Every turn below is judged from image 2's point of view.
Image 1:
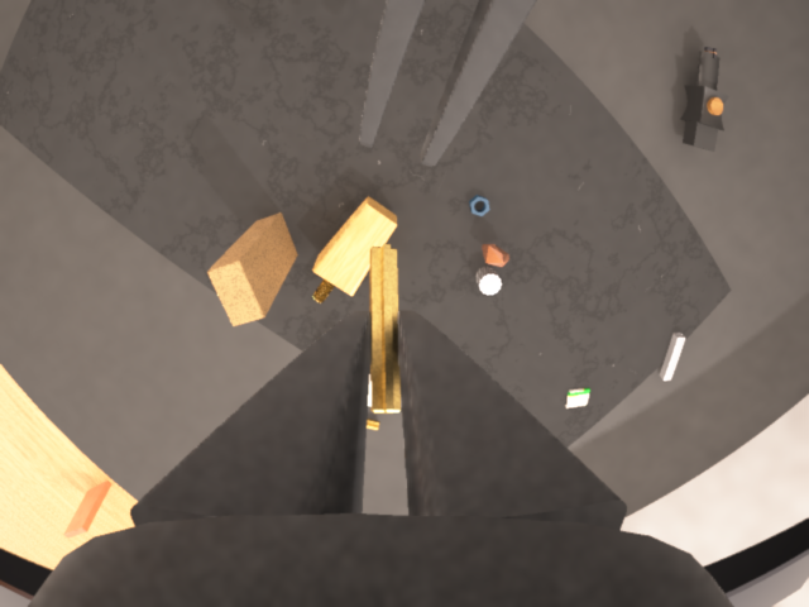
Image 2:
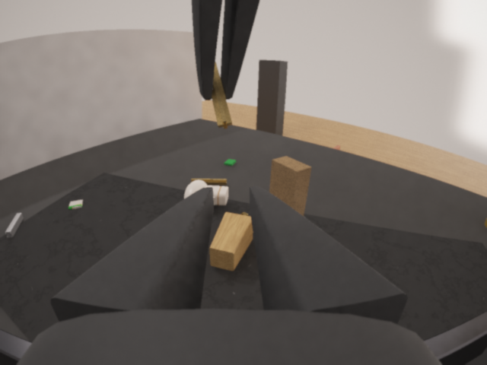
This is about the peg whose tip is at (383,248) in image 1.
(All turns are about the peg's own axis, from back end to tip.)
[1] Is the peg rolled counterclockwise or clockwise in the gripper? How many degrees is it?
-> Counterclockwise, 17 deg
